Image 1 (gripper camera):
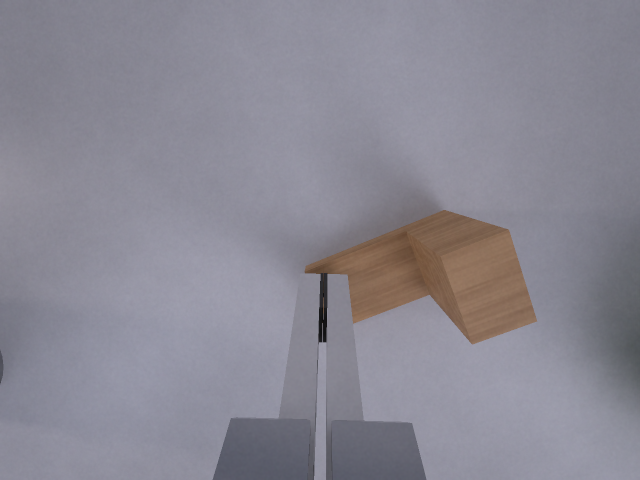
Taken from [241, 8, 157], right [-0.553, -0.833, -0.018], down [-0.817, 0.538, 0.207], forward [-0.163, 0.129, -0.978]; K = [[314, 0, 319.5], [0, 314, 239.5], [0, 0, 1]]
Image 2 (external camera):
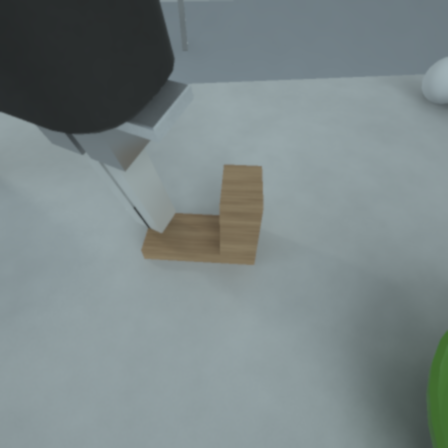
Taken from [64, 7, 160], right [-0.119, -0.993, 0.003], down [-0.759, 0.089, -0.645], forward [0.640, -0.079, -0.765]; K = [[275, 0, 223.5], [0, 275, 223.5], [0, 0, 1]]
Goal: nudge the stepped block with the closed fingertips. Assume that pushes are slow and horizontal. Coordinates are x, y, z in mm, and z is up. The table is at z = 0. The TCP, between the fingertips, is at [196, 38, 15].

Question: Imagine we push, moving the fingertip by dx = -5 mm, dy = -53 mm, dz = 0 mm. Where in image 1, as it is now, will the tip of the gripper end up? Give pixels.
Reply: [425, 237]

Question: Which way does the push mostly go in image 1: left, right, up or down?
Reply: right

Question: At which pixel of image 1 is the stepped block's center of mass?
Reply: [426, 270]

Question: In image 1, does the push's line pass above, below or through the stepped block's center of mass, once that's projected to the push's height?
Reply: Above it

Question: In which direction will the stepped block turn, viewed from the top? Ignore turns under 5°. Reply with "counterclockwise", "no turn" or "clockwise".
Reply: clockwise

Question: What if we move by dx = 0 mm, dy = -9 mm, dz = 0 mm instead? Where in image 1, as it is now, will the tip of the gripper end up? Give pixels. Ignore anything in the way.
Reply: [340, 278]

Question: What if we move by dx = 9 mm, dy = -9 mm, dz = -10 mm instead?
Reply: [328, 258]
